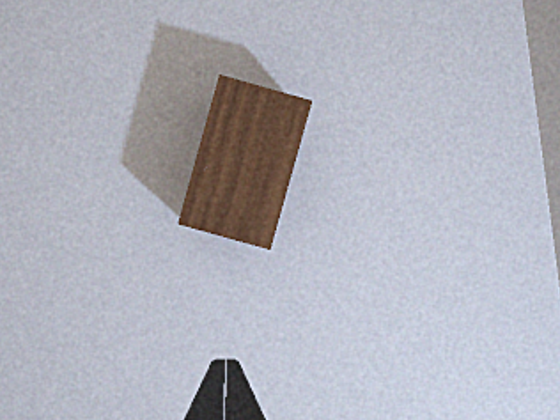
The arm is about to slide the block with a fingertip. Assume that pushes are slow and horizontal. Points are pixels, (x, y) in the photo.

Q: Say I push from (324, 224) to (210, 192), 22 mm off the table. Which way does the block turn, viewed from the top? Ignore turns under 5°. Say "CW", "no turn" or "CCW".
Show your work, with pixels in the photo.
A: In the photo, it goes mostly left.
The center of mass is at (243, 164).
The push's line passes below the center of mass.
Pushing left, below the center of mass, turns it clockwise.
Answer: CW
